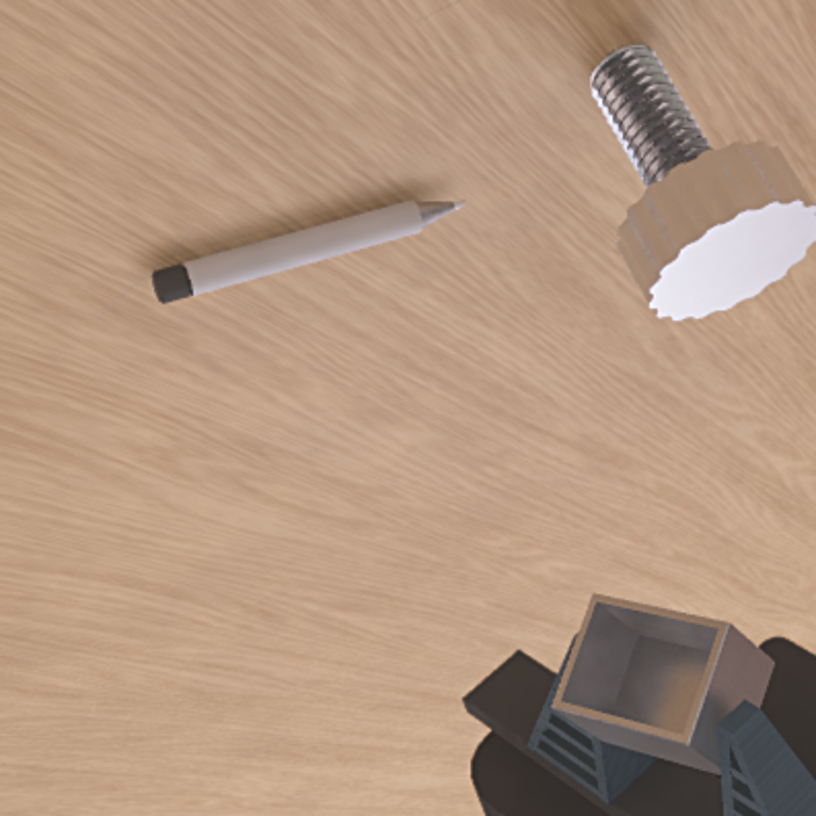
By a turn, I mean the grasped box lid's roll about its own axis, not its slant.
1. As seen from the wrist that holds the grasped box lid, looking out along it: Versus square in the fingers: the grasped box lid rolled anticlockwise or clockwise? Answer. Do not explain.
Clockwise
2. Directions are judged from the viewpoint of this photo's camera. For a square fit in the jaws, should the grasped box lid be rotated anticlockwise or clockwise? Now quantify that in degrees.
Clockwise, 15.7°
